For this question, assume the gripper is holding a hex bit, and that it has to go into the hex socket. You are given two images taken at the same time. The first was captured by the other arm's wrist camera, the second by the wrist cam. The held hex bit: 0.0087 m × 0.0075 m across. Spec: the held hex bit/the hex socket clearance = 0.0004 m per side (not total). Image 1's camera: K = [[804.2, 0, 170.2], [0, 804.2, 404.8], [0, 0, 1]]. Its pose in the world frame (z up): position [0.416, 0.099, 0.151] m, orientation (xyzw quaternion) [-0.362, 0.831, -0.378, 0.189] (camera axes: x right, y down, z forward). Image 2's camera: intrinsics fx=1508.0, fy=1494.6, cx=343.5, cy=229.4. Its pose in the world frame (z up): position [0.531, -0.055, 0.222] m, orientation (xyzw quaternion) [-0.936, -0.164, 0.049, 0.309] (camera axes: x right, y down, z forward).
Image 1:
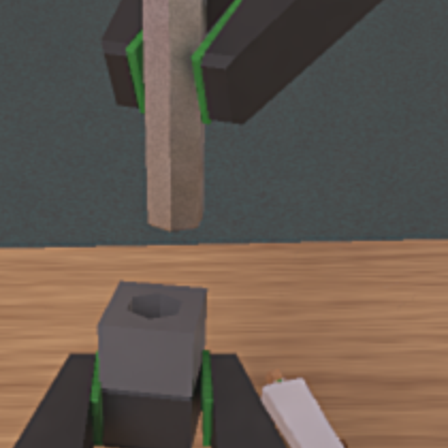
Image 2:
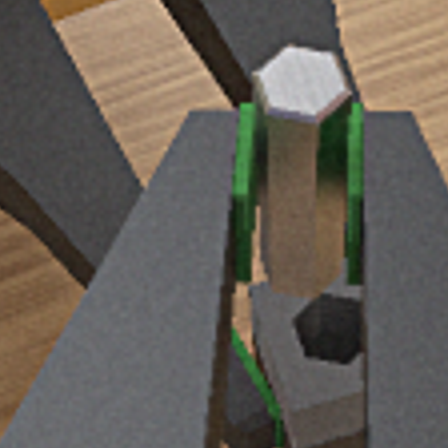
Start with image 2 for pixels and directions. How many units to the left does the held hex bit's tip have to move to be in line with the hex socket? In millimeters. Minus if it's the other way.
-3.6
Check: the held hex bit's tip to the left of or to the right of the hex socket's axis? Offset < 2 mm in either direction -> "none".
left
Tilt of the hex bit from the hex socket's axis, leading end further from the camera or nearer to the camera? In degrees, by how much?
1° nearer
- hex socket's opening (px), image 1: (154, 305)
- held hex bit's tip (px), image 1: (175, 222)
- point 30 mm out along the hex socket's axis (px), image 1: (154, 111)
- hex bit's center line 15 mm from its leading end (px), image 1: (175, 118)
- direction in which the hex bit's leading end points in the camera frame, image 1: [0.01, 0.82, 0.57]
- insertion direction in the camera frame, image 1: [-0.01, 0.83, 0.55]
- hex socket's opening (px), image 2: (333, 328)
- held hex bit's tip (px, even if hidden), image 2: (300, 267)
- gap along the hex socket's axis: 14.6 mm
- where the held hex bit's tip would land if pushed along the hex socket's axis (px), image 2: (301, 327)
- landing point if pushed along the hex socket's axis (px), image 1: (174, 310)
